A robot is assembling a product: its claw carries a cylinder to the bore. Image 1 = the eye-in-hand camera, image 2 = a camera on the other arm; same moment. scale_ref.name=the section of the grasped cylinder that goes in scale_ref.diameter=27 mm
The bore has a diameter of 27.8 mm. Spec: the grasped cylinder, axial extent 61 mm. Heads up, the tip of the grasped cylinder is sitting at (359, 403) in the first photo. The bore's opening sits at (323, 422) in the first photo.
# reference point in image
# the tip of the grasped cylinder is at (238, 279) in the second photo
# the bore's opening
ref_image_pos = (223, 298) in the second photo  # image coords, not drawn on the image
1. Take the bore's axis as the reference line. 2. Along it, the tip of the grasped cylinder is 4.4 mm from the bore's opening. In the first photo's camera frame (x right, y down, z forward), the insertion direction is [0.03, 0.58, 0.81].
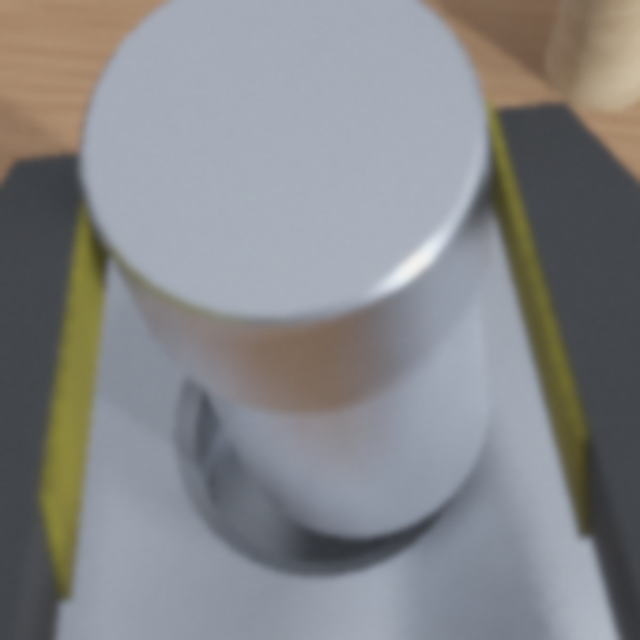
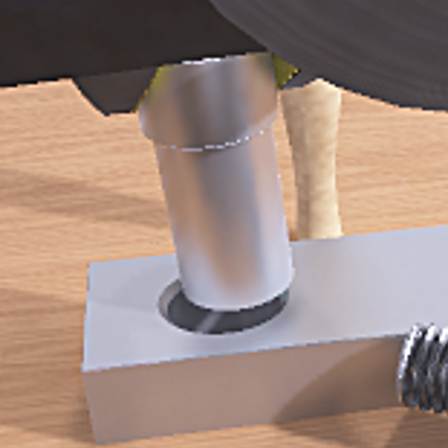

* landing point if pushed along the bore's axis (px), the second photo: (239, 294)
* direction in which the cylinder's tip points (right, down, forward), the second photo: [0.07, 0.82, 0.57]
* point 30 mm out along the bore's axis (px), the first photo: (303, 312)
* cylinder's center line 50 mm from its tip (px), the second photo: (204, 84)
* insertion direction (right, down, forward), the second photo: [0.02, 0.83, 0.55]
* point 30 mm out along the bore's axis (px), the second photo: (210, 186)

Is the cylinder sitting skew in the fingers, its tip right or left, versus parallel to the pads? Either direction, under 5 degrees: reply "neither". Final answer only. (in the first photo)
neither

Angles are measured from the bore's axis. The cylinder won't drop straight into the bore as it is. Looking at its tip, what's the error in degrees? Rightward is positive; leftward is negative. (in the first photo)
+3°
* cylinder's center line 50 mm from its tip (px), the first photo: (299, 193)
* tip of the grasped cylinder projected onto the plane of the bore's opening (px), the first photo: (361, 418)
